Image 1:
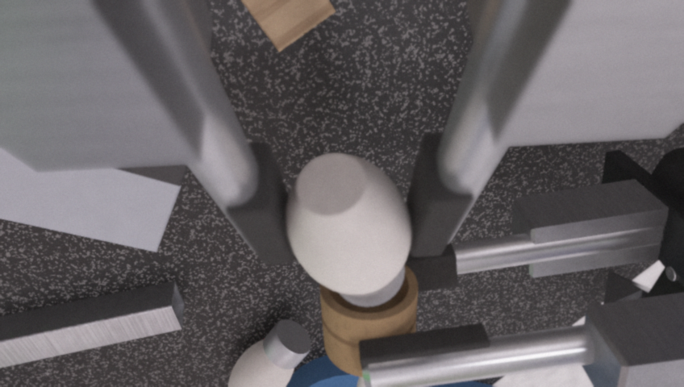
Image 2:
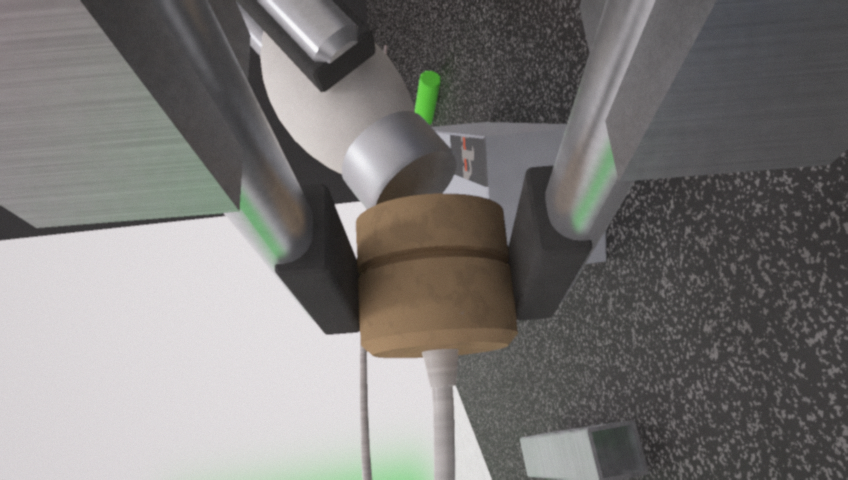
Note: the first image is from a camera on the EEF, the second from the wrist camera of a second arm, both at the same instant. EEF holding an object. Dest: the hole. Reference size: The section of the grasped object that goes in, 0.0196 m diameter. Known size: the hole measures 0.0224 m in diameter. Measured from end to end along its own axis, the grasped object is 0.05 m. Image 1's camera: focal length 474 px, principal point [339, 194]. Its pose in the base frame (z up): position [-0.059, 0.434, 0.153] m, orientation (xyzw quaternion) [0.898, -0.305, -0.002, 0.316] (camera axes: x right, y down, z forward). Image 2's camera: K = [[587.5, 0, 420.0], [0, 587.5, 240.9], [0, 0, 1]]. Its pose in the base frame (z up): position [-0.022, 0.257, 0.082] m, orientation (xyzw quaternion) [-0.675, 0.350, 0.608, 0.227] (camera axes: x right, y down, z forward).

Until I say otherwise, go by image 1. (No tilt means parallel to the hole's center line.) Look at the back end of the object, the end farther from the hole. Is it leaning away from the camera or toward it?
Toward it

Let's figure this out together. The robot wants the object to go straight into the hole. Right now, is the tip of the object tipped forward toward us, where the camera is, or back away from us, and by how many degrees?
Back away from us, 32 degrees.

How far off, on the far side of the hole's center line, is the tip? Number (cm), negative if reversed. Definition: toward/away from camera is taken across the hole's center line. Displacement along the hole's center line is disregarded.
-0.20

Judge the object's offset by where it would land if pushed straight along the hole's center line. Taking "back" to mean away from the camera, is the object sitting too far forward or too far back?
too far forward

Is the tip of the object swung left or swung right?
It's swung right.

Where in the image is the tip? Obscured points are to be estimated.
[368, 271]

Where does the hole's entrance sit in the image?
[368, 284]

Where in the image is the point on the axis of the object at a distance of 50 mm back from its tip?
[331, 184]

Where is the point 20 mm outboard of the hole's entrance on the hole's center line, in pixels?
[367, 224]

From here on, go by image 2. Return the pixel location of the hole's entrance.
[429, 220]

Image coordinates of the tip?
[416, 189]

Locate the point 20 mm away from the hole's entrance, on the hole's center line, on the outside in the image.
[421, 122]

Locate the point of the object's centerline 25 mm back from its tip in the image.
[347, 106]

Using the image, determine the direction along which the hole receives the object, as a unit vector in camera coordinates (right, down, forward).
[0.07, 0.96, -0.28]

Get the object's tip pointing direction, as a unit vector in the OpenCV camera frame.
[0.57, 0.72, -0.40]

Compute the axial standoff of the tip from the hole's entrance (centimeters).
0.63 cm

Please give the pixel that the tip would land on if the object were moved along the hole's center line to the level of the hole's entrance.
[419, 221]

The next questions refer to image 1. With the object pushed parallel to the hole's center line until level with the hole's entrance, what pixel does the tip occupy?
[368, 288]

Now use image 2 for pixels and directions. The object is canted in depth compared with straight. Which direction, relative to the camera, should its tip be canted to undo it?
Away from the camera

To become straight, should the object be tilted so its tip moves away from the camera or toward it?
It should be tilted so its tip moves away from the camera.
